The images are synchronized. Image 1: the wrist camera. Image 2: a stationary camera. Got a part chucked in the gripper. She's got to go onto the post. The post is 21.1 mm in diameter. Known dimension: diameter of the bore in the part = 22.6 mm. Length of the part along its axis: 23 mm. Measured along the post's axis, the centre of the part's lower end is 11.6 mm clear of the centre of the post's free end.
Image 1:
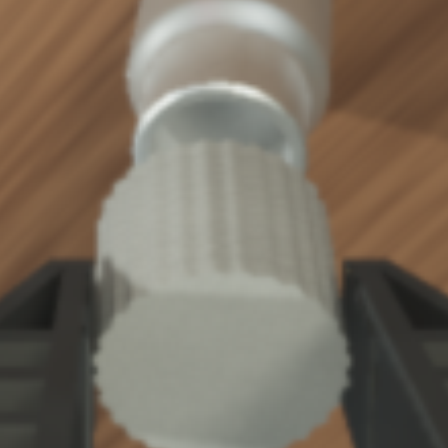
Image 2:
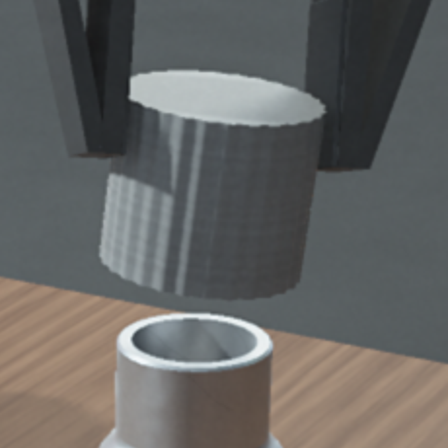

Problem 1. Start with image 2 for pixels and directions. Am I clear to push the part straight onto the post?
No. Tilt the part's rear end 6 deg left, pivoting on its leading end. Shift the part 2.5 mm to the far side. Then push it straight on.

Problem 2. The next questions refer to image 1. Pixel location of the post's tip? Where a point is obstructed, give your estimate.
(219,160)

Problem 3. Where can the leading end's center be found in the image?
(213,234)

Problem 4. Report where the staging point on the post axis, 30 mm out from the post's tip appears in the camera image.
(202,320)

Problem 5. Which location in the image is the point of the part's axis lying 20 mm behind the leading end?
(220,351)

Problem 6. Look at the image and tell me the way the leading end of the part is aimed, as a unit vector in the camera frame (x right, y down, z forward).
[0.00, -0.56, 0.83]

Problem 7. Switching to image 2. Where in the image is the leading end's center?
(199,265)

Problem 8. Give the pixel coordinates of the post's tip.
(194,339)

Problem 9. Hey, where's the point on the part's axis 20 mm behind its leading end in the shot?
(219,119)

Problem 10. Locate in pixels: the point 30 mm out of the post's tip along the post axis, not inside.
(198,126)

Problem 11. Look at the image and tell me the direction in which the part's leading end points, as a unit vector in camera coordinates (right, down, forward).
[-0.08, 0.93, 0.35]

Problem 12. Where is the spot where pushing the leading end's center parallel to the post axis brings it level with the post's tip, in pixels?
(197,346)

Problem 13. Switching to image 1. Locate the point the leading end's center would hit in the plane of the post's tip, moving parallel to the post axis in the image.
(219,177)

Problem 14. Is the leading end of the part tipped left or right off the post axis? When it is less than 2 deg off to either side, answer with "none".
left

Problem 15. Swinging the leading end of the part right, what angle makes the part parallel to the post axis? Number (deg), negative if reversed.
6
